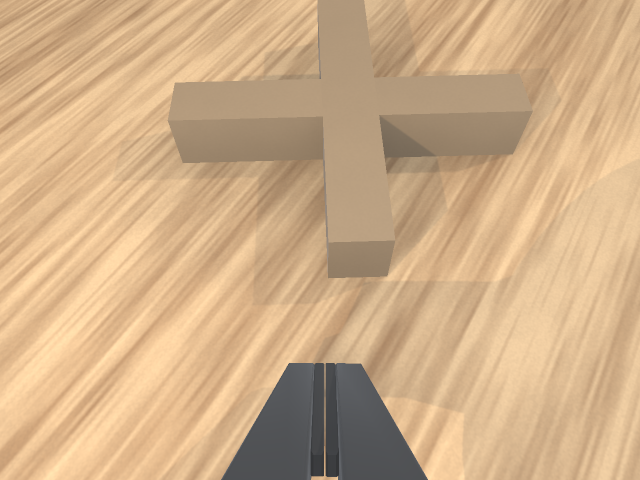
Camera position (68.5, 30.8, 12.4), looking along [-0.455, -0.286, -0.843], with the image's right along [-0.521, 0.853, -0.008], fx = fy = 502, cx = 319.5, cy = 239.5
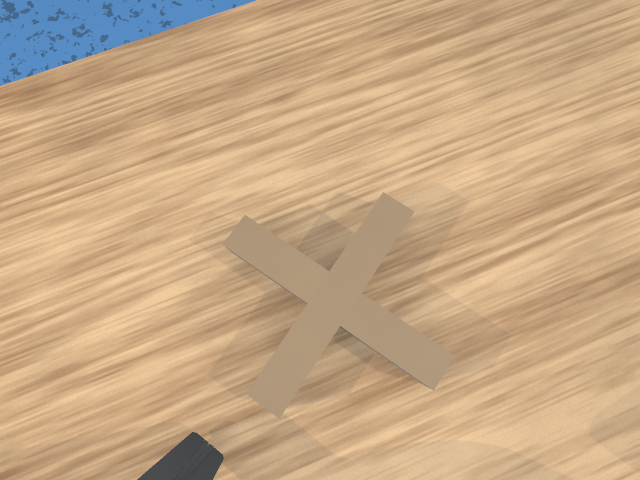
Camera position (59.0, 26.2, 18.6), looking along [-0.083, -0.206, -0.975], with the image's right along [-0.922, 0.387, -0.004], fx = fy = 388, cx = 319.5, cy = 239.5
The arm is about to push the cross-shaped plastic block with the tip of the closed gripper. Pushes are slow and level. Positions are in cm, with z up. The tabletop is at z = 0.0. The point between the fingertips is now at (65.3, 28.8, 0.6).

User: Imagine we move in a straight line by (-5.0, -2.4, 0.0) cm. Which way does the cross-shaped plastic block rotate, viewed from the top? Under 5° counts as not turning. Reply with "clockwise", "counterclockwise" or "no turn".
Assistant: no turn

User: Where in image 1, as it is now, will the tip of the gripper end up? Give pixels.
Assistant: (342, 190)

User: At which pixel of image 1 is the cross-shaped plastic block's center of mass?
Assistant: (348, 119)
